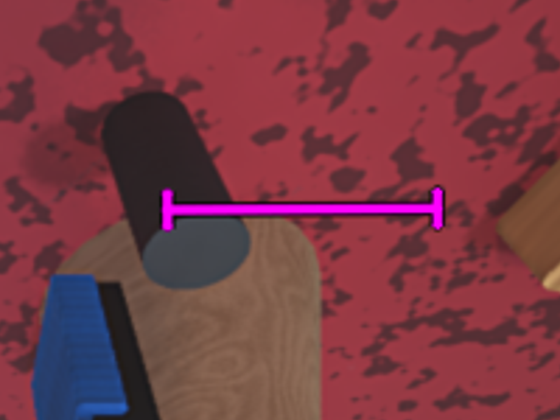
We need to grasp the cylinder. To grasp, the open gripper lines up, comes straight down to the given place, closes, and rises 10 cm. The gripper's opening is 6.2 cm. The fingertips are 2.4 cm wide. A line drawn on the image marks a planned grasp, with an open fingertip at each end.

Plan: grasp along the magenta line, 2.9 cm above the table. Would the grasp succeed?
No
